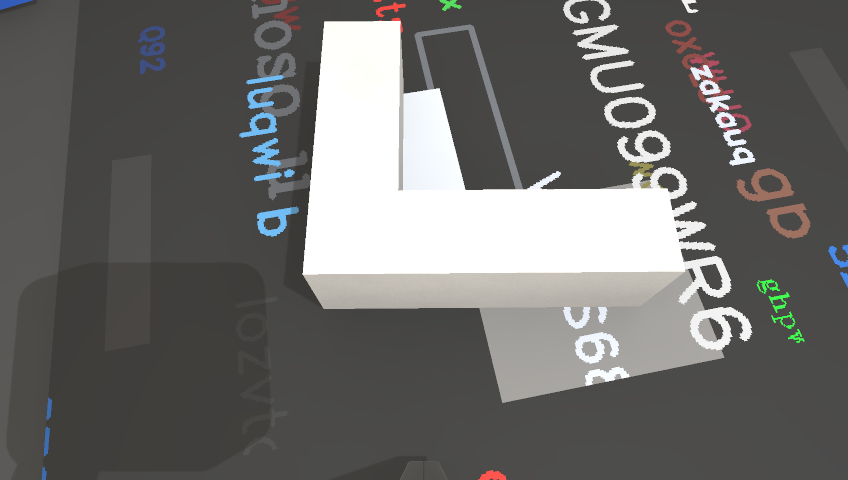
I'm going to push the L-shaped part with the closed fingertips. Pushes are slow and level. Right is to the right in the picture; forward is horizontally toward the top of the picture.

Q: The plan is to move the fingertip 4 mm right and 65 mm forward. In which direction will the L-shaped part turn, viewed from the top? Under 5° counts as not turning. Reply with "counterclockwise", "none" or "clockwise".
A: none

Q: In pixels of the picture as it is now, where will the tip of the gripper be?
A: [436, 229]

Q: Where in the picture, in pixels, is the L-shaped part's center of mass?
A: [435, 202]
